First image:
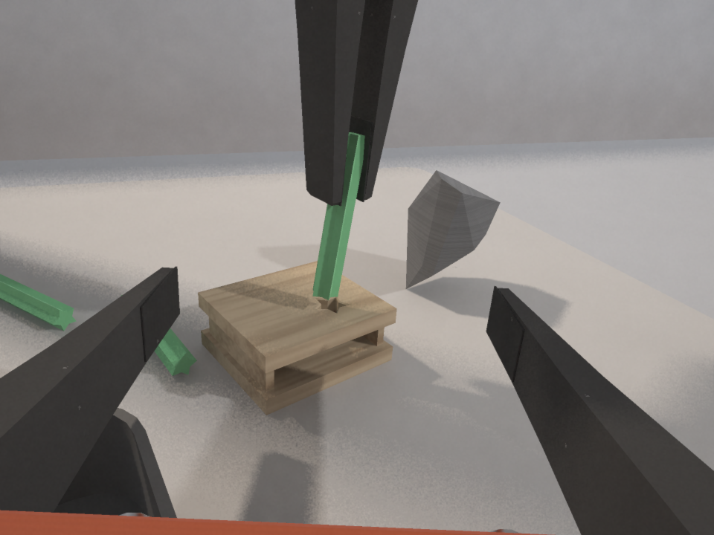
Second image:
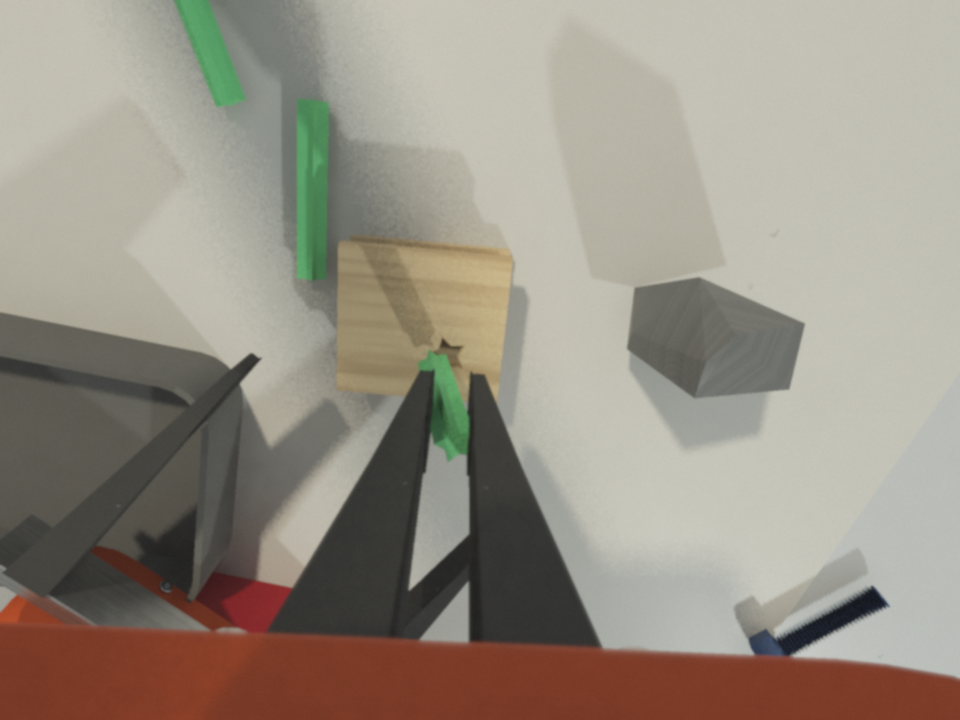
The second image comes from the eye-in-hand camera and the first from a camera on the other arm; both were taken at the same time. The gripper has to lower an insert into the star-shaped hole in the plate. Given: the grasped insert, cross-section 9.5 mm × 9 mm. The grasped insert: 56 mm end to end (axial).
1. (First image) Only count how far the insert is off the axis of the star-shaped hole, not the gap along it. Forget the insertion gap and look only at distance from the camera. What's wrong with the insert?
Too close to the camera.

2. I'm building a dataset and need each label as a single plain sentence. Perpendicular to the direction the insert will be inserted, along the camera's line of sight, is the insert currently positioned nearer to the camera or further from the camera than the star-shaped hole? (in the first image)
It is positioned nearer to the camera.

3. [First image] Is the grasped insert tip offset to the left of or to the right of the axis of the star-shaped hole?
left

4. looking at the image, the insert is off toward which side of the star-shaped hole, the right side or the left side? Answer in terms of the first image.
the left side

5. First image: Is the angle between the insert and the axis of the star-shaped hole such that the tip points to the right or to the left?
left

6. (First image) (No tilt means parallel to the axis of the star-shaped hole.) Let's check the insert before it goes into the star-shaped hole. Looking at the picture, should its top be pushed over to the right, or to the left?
Left

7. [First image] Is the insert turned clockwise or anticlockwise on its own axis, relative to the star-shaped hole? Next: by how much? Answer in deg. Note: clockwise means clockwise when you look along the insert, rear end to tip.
1° anticlockwise

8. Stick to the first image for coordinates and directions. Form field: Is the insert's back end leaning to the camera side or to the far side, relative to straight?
The back end leans 7° to the far side.

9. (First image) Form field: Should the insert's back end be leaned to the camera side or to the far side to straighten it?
The back end should be leaned 7° to the camera side.
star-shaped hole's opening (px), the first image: (330, 303)
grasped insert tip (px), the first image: (323, 294)
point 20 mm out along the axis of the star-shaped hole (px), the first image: (332, 253)
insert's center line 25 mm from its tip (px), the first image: (335, 226)
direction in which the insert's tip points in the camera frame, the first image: [-0.18, 0.93, 0.31]
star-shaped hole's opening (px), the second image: (446, 355)
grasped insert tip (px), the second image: (433, 362)
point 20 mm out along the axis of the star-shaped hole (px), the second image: (442, 377)
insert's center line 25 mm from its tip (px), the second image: (441, 392)
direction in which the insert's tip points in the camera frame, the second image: [-0.16, -0.33, 0.93]
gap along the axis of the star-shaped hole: 5 mm
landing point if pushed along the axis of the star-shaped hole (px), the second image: (434, 357)
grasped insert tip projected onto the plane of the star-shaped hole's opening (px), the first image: (323, 307)
